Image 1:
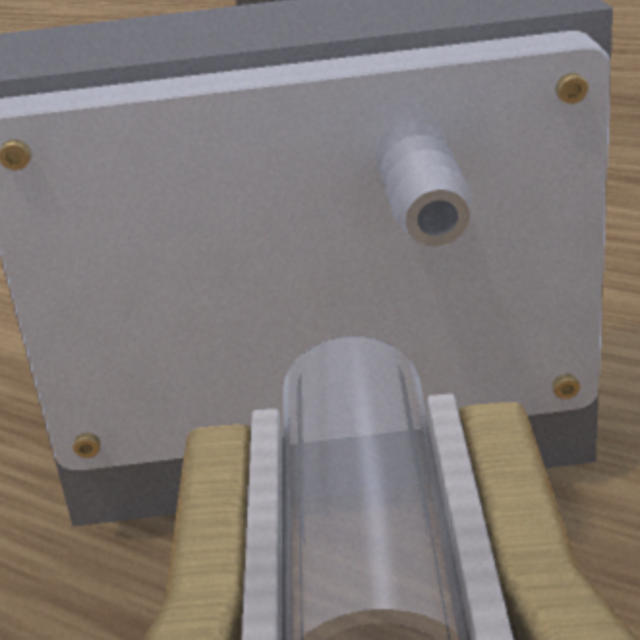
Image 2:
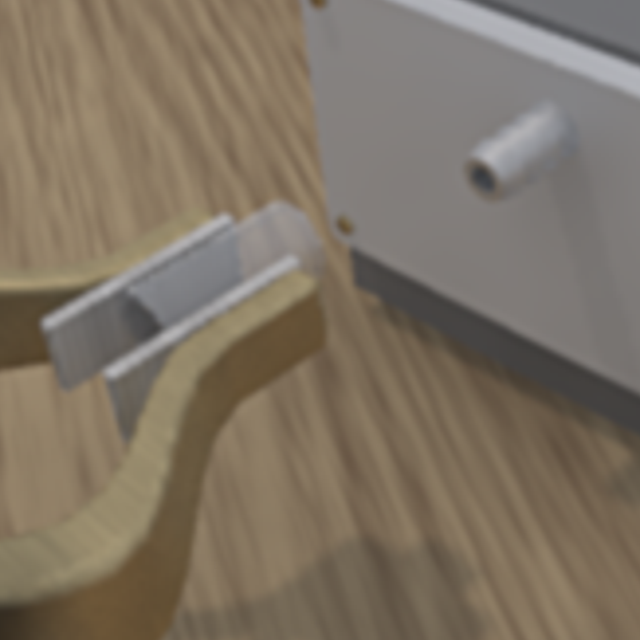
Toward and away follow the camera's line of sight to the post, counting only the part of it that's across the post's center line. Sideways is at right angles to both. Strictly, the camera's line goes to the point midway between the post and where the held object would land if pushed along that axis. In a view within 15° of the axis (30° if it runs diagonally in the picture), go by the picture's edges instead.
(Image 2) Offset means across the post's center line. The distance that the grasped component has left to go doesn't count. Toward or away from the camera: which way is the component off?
Away from the camera
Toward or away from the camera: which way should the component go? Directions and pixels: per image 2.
Toward the camera
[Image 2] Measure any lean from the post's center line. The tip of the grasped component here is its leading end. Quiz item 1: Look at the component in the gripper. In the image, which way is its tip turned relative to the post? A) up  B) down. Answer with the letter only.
B
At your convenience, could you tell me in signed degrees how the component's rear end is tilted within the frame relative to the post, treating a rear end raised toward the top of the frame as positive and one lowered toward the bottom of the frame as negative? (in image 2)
+2°
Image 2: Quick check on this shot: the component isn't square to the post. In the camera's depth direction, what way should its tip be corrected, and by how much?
Away from the camera, 2°
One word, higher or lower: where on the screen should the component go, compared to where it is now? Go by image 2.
lower
